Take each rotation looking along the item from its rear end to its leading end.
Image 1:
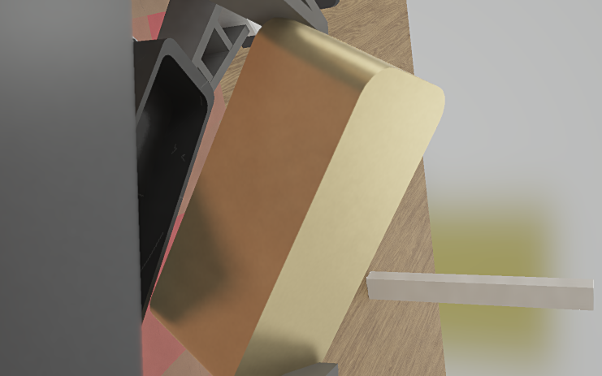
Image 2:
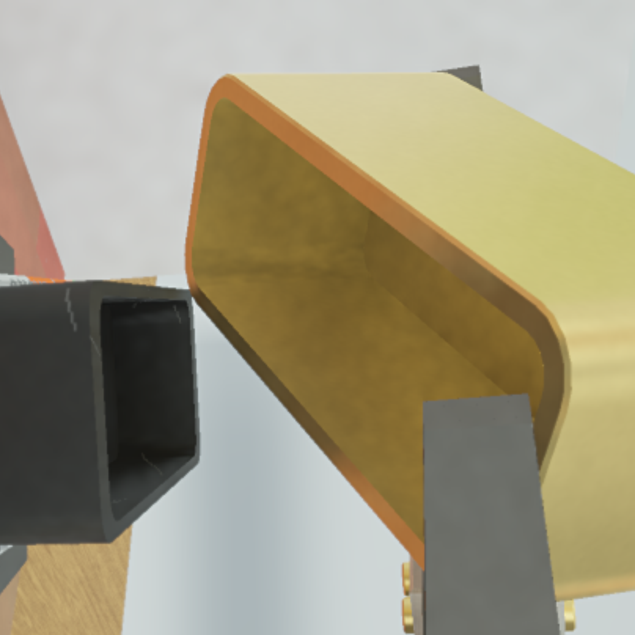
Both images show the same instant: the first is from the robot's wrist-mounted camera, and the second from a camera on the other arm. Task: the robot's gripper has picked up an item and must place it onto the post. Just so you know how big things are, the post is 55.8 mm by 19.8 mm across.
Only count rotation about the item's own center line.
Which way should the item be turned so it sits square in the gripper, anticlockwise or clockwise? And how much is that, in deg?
5 degrees anticlockwise
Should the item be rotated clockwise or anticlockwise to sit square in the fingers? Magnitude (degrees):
5 degrees anticlockwise
